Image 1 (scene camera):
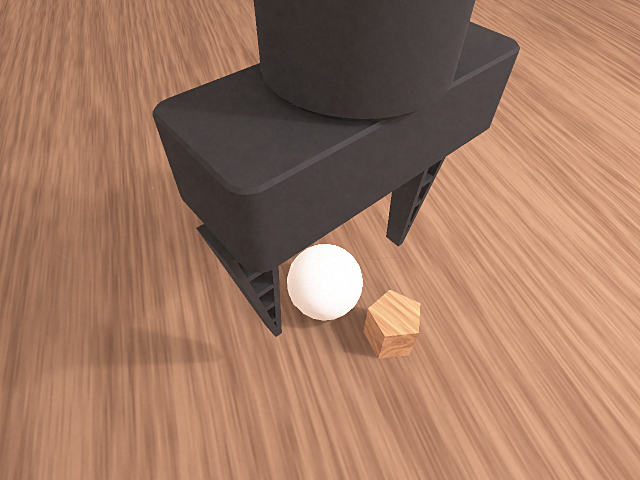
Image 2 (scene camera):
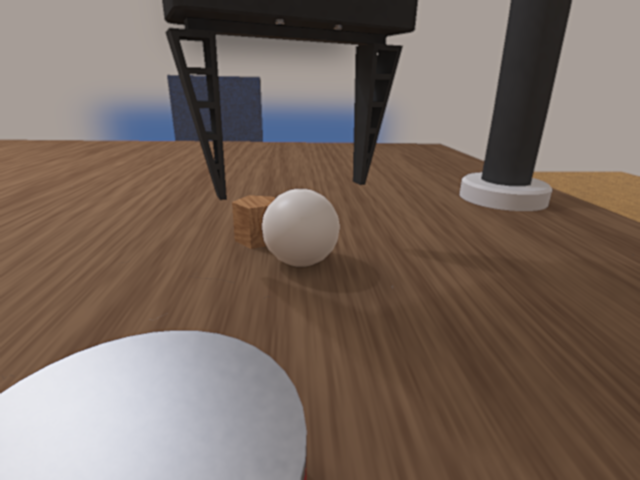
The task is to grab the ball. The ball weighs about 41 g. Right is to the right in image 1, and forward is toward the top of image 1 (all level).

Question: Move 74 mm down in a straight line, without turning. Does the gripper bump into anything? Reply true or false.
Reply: true
